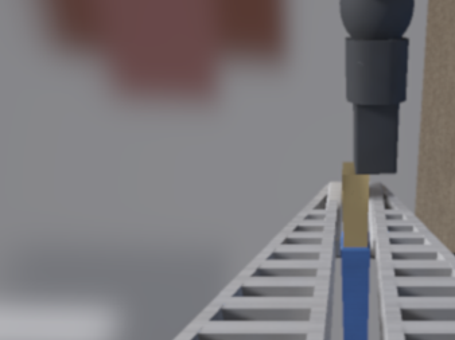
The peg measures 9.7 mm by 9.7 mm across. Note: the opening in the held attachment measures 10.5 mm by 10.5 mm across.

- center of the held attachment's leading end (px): (374, 167)
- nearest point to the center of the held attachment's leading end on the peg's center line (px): (355, 164)
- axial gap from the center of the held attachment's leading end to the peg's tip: 2 mm
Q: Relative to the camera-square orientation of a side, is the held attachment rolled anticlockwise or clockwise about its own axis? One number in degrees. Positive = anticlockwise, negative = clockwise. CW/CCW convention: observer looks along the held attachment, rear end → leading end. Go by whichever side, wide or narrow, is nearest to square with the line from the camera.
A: 6
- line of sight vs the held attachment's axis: 68°
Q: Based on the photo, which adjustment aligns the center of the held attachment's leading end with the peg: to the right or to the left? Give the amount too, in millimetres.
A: left, 7 mm
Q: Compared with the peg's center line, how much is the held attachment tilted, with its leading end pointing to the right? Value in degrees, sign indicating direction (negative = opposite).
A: 1
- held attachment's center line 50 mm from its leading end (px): (376, 13)
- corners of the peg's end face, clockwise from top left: (342, 161), (368, 161), (369, 174), (341, 174)
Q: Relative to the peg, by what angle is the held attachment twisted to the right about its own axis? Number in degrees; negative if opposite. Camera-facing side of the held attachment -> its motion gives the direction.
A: 3
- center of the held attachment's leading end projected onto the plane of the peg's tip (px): (374, 171)
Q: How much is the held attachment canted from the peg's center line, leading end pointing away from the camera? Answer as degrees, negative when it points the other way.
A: -7
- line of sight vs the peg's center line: 61°
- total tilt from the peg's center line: 7°
